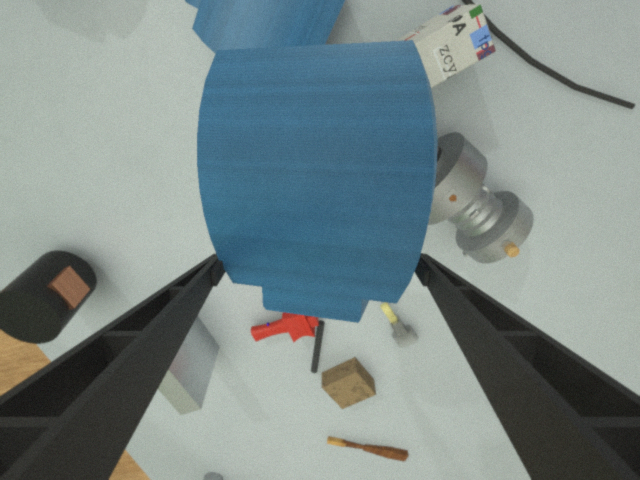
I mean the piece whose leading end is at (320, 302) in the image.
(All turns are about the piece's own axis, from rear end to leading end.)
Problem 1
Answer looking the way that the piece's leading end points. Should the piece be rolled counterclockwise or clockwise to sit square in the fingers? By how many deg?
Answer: counterclockwise, 16.9 degrees
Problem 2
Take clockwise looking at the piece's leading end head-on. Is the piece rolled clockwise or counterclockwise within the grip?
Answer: counterclockwise
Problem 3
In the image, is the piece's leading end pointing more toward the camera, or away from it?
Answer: away
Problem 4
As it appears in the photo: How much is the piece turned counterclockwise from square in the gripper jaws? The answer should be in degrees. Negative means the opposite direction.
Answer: -16.9
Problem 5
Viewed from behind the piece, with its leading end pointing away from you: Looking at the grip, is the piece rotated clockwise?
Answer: yes
